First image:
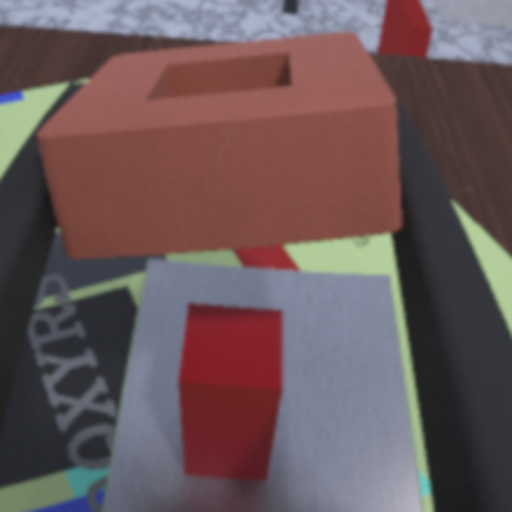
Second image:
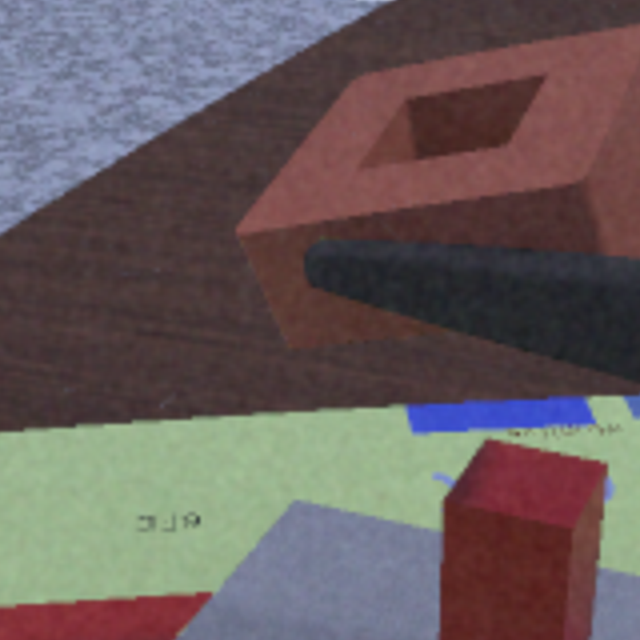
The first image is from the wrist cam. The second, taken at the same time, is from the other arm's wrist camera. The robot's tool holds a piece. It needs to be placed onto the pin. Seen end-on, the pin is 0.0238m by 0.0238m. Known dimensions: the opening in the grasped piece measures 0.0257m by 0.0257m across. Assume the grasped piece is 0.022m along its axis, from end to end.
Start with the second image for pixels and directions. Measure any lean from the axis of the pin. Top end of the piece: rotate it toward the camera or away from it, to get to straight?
Away

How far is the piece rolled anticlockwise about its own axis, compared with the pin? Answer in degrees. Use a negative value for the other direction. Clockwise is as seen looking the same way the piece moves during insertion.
1.1

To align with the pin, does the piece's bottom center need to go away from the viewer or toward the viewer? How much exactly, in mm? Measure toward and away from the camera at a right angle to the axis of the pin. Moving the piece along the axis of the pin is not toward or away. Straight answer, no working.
0.8 mm toward

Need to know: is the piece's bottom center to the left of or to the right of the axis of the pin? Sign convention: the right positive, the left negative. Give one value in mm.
-7.5

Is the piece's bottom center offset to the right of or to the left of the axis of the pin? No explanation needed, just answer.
Left
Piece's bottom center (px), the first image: x=237, y=179
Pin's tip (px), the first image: x=233, y=344
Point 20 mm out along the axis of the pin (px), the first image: x=236, y=292
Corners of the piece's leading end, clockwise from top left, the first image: x=128, y=142, x=361, y=120, x=404, y=232, x=61, y=260
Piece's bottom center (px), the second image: x=495, y=237
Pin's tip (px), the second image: x=527, y=480
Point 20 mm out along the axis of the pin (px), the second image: x=533, y=382
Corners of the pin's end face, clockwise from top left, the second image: x=486, y=437, x=608, y=462, x=573, y=528, x=442, y=500
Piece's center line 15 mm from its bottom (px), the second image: x=467, y=158
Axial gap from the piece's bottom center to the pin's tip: 46.2 mm
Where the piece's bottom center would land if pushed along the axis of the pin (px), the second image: x=486, y=476
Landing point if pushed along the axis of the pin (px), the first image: x=229, y=320

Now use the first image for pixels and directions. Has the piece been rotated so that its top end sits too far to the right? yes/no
no

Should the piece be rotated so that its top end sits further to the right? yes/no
yes

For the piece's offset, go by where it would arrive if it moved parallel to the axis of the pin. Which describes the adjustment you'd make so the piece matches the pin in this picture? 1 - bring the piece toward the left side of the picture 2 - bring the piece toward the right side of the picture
2

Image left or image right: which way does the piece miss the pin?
Image left
